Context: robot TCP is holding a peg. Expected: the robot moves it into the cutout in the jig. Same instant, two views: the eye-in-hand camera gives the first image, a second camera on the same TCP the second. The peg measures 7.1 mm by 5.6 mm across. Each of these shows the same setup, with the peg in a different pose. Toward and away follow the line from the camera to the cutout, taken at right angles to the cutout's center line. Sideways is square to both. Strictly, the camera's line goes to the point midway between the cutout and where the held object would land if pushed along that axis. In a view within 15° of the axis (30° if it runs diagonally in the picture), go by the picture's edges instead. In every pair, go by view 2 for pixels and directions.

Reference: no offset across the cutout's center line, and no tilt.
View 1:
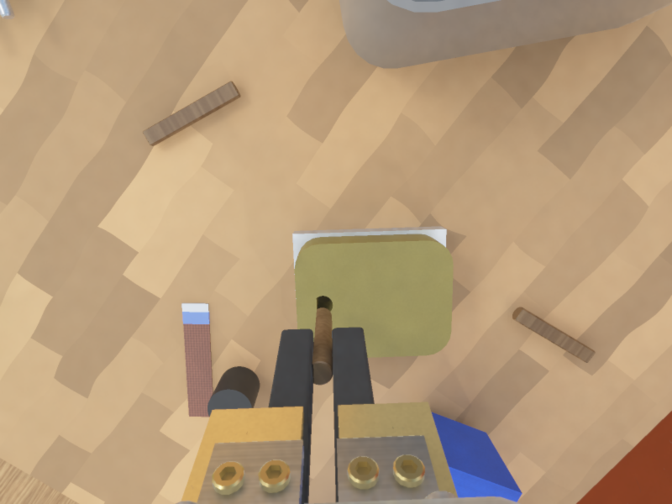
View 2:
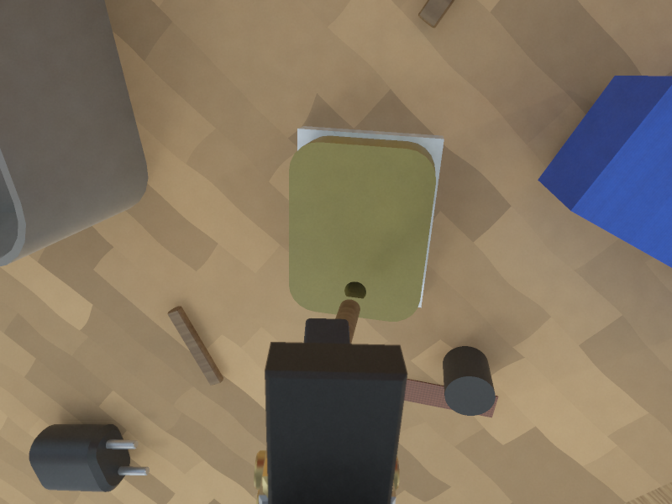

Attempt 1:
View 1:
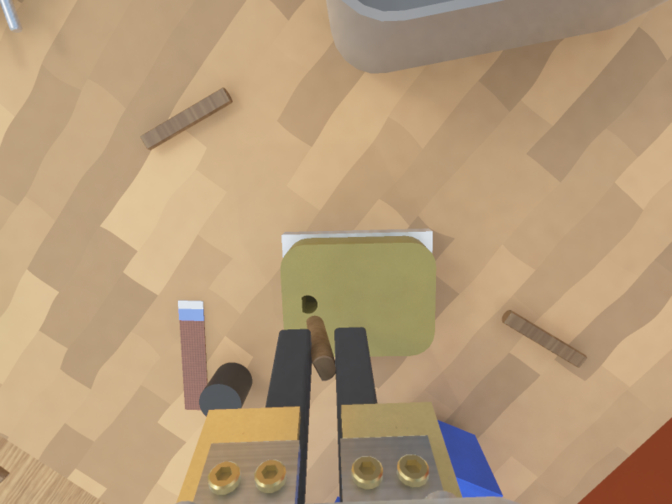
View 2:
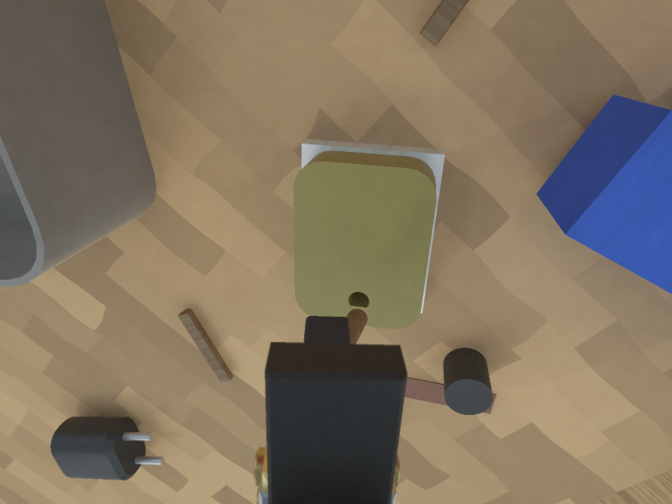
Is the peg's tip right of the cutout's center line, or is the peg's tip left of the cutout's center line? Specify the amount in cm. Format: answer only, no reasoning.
right, 0.12 cm

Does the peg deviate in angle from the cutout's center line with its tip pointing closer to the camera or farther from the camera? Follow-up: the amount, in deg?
farther, 8°

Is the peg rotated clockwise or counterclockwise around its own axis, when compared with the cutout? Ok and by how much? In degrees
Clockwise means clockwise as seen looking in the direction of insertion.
counterclockwise, 25°

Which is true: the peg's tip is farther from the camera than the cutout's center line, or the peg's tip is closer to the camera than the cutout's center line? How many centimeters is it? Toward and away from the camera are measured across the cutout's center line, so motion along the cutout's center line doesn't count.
closer, 0.44 cm
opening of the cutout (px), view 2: (358, 301)

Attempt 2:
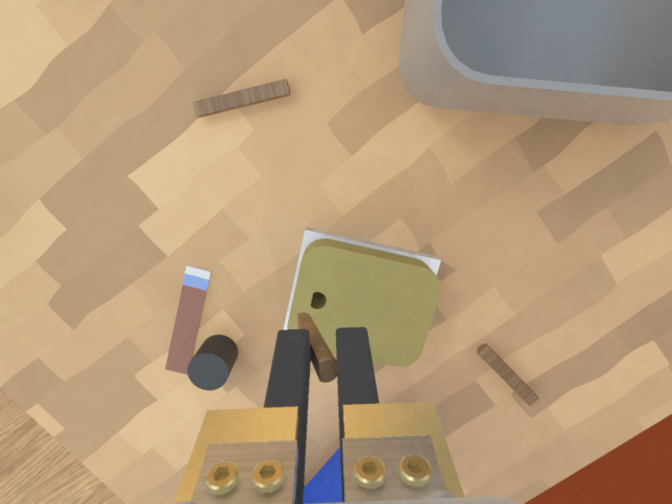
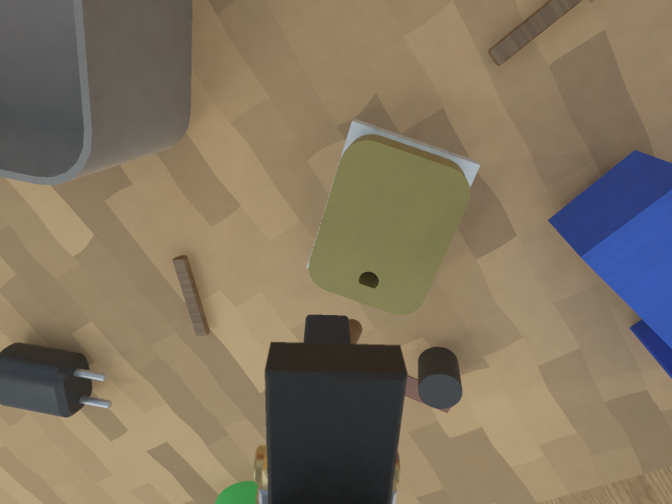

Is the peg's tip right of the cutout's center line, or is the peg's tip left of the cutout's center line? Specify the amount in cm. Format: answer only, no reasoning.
left, 0.20 cm

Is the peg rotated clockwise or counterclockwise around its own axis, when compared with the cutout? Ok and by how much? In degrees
counterclockwise, 15°

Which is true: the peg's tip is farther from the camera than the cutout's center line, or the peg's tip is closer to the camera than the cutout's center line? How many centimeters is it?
farther, 0.47 cm
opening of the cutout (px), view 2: (368, 280)

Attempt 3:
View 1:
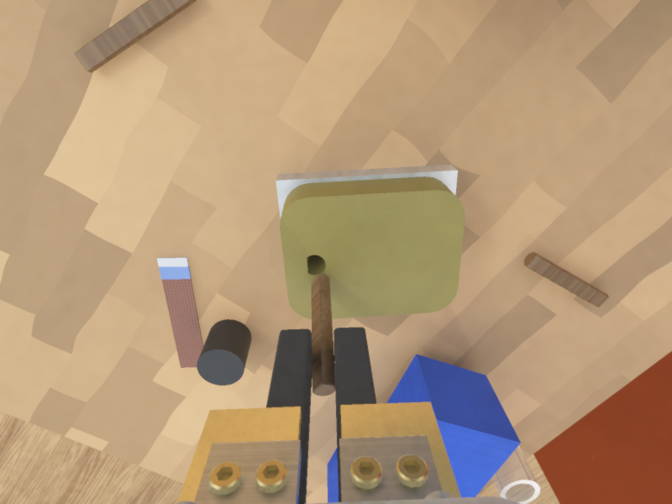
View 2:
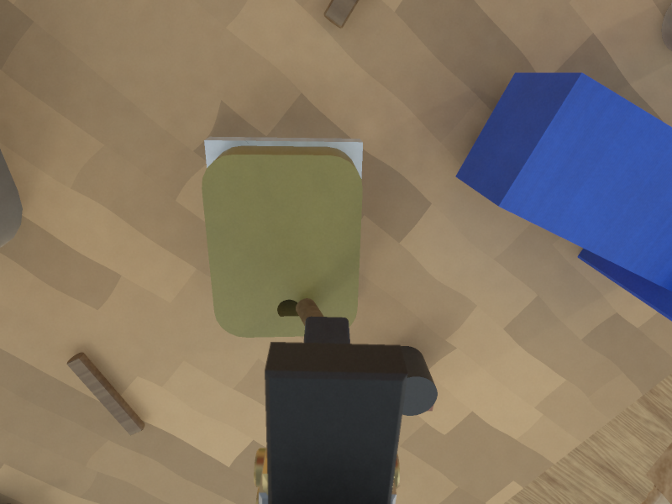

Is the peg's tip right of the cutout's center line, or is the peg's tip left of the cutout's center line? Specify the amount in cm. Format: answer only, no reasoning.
right, 0.55 cm

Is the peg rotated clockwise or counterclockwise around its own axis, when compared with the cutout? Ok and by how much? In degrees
clockwise, 32°

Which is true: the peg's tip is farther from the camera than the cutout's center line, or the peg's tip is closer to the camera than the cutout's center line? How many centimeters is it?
closer, 0.18 cm
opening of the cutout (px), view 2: (289, 309)

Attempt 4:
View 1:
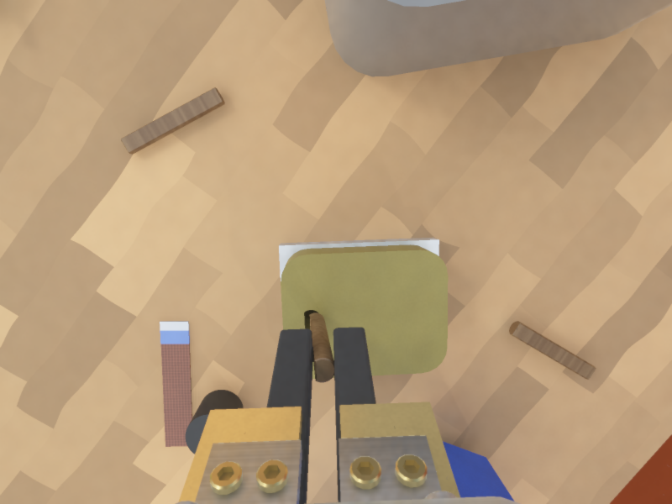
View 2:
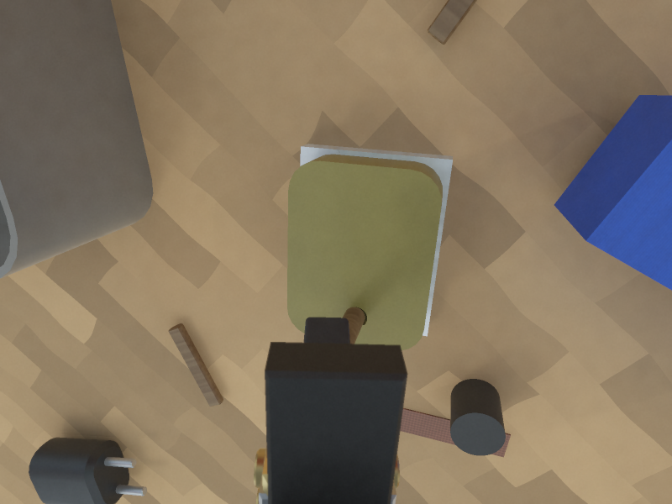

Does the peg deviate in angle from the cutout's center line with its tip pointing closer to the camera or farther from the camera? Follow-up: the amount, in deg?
farther, 3°

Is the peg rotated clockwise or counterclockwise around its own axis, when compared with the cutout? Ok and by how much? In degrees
0°

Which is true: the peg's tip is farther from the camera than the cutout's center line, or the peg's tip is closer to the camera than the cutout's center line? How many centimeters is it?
closer, 0.15 cm
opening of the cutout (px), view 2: (355, 317)
